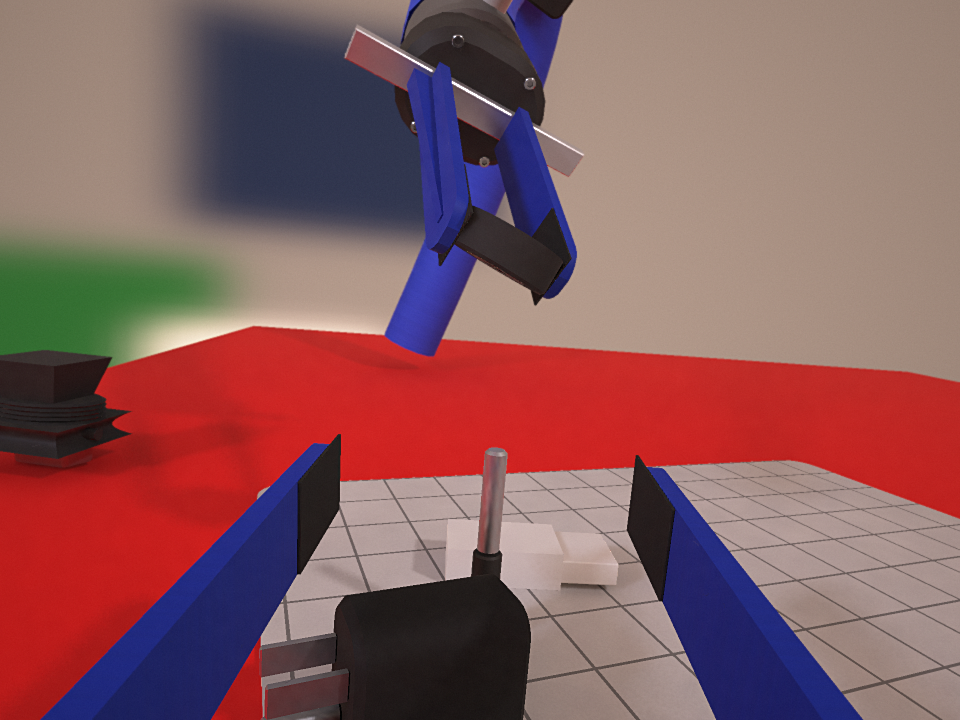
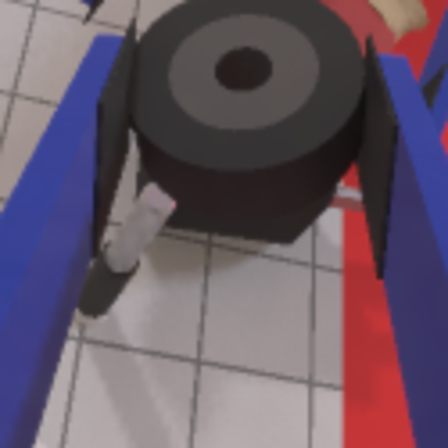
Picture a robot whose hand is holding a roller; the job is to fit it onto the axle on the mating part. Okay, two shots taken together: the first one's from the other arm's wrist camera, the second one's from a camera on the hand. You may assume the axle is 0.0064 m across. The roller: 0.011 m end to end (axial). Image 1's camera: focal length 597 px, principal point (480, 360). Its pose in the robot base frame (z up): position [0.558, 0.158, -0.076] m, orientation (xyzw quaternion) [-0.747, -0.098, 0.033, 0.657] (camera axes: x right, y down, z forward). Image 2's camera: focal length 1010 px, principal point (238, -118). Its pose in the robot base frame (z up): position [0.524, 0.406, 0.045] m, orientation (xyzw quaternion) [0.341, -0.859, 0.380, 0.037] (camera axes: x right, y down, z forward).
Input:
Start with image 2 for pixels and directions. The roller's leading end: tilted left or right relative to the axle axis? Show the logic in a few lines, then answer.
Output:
Leading end at (250, 123)
10 mm back along its center line: (244, 74)
If it were straight, that would be at (275, 87)
The difference has a component of 29.4 px left
At about 7.37 px/mm, that's 29.4 / 7.37 = 4.0 mm
Its tail end leans asin(4.0 / 10) = 24° that way, so its leading end points right
=> right
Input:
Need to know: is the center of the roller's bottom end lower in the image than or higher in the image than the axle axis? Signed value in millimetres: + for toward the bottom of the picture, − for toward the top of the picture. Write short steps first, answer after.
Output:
Leading end at (250, 123), axle at (160, 196)
Gap along the axis ≈ 50.1 mm
Pushed straight on, it lands at (153, 257)
Its miss has a component of 61.4 px toward the bottom of the picture
Scale that way ≈ 5.57 px/mm
Offset = 61.4 / 5.57 = 11.0 mm
=> 11.0
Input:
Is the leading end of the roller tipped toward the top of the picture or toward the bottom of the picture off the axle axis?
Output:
down
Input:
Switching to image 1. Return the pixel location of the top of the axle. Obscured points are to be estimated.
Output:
(496, 449)
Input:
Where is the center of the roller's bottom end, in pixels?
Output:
(495, 268)
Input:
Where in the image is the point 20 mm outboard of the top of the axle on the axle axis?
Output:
(502, 379)
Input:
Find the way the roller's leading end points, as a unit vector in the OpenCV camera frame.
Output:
[-0.51, 0.86, 0.11]
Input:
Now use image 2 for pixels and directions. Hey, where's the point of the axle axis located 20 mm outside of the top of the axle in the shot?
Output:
(192, 147)
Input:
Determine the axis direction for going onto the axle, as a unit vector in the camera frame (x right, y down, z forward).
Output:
[-0.32, 0.63, 0.71]
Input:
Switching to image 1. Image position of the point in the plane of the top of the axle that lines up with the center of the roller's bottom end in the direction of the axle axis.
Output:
(481, 439)
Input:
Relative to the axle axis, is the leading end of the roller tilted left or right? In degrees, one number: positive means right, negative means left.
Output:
-26
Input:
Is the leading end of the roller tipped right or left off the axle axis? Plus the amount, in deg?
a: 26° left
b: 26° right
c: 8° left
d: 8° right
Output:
a
